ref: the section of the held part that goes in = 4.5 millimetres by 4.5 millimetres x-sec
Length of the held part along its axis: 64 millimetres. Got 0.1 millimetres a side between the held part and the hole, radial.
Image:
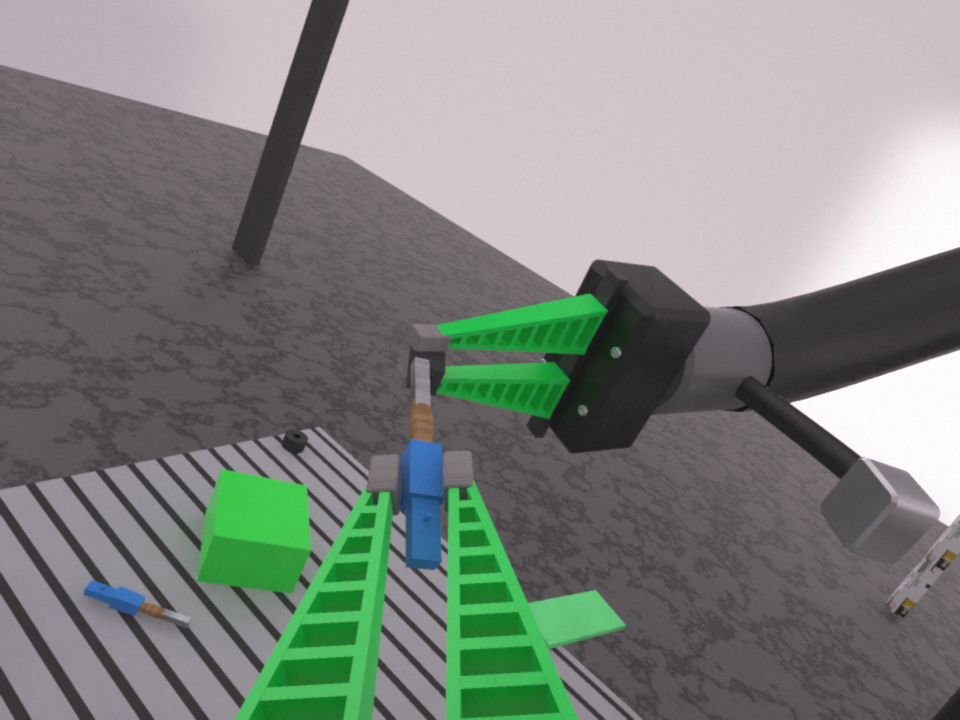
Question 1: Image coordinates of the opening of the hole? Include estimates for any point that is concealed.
(425, 380)
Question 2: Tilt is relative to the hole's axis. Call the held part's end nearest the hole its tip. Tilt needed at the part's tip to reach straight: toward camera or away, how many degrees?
Away, 18°
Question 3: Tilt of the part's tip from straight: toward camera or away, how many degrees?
Toward, 18°
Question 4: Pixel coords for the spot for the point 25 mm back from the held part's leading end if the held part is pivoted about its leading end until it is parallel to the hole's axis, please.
(416, 412)
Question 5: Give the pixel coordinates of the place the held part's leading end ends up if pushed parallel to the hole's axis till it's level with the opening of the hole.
(423, 299)
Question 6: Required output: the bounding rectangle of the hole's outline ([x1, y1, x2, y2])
[417, 373, 433, 386]
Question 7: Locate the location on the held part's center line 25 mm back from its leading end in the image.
(421, 431)
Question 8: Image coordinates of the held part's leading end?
(419, 363)
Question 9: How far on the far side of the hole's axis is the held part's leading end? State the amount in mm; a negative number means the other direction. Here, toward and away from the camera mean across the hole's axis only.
-34
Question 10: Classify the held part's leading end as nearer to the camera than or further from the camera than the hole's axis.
nearer
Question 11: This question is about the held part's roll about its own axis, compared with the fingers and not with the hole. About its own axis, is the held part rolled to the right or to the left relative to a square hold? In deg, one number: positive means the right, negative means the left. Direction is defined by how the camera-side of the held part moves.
24
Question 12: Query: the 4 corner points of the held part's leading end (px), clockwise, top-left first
(415, 357), (429, 359), (424, 368), (410, 366)
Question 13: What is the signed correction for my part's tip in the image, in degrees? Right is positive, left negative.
3°
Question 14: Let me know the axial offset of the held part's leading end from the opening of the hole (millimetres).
42
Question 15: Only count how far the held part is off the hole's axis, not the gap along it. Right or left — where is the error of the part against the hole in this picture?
Left
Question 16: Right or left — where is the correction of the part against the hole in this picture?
Right
